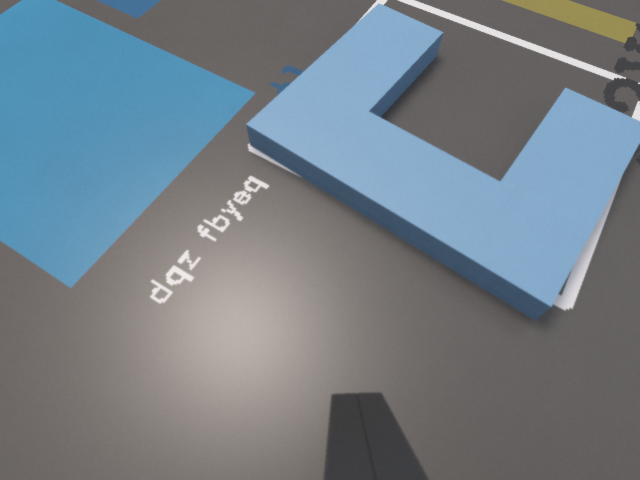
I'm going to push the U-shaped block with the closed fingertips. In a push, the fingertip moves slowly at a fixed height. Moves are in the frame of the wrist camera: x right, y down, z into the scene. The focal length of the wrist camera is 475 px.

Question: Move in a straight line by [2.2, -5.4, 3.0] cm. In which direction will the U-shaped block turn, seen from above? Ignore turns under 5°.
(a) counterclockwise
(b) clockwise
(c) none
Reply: c

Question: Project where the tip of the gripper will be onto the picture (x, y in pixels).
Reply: [419, 192]

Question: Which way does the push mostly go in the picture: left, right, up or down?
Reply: up

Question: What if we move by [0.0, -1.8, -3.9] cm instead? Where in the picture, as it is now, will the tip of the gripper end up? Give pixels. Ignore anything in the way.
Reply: [374, 369]
